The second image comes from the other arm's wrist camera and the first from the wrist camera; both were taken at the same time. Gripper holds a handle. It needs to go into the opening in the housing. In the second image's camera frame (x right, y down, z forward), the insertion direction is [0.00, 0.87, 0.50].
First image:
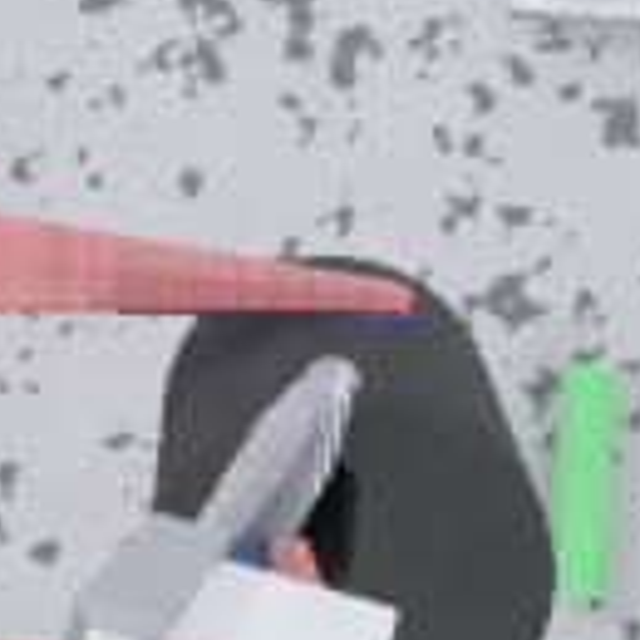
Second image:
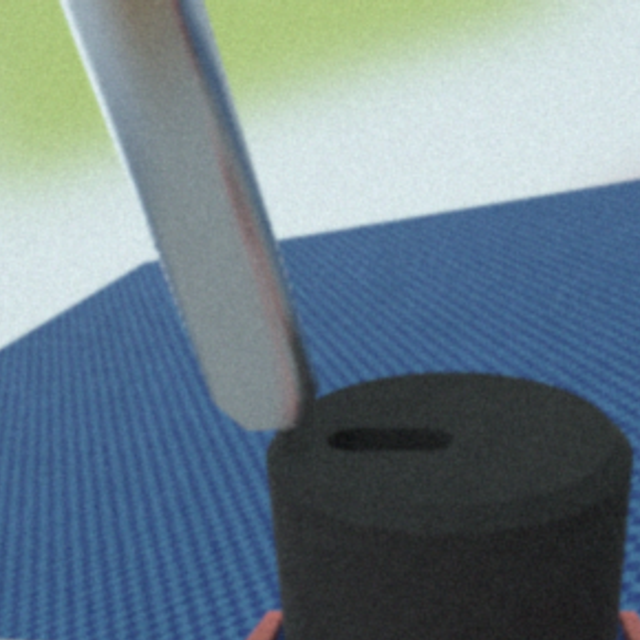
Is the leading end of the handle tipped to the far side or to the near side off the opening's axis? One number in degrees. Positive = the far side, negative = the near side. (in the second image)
+5.4
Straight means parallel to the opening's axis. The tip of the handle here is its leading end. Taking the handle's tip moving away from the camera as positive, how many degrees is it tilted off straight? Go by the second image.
5.4°
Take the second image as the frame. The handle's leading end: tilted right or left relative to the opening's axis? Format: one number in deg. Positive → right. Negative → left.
+11.6
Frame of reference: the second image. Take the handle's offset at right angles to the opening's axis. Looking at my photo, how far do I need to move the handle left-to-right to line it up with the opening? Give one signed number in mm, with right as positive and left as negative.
+12.6 mm
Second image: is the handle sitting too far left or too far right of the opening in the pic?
too far left
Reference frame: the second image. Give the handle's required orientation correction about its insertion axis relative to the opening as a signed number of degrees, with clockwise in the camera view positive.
-12.5°
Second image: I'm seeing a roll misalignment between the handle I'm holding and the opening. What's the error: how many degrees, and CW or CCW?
12.5° CW
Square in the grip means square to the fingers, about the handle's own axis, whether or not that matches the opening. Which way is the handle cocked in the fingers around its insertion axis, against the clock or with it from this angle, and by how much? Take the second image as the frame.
With the clock, 15.0°
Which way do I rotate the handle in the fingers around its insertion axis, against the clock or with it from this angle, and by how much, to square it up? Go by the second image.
Against the clock, 15.0°
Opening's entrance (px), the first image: (325, 527)
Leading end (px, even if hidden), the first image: (324, 415)
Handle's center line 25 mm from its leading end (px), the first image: (304, 442)
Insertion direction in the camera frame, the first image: [-0.01, -0.30, 0.95]
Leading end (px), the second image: (276, 422)
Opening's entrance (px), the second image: (389, 439)
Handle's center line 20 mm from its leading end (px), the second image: (218, 252)
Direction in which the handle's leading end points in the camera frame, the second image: [0.19, 0.78, 0.59]
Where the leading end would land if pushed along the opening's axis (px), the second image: (278, 442)
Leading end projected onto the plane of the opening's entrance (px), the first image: (323, 408)
